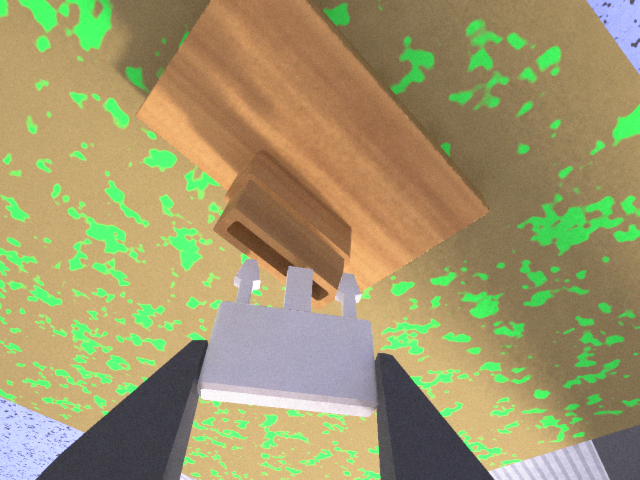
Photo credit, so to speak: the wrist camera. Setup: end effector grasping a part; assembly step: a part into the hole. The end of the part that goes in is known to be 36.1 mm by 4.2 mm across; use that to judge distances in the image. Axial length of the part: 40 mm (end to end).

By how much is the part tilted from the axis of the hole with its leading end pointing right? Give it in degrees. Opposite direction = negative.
-6
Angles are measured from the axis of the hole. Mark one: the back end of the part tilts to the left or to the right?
right
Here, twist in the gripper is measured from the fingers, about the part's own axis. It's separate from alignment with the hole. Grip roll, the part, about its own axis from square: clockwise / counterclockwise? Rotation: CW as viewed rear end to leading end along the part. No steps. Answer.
clockwise
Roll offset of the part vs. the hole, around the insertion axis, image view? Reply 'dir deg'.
ccw 33
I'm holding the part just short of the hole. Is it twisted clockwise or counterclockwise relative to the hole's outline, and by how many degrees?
Counterclockwise, 33 degrees.
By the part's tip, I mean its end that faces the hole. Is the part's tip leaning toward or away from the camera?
It's leaning toward the camera.
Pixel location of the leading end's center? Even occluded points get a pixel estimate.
(299, 271)
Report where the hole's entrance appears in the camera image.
(280, 263)
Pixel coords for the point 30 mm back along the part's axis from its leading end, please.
(291, 363)
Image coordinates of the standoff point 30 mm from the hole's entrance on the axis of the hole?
(256, 344)
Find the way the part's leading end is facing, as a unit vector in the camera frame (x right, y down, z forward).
[0.03, -0.68, 0.73]
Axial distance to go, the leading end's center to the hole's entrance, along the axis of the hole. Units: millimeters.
1.9 mm
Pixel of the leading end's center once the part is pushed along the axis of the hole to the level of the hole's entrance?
(300, 266)
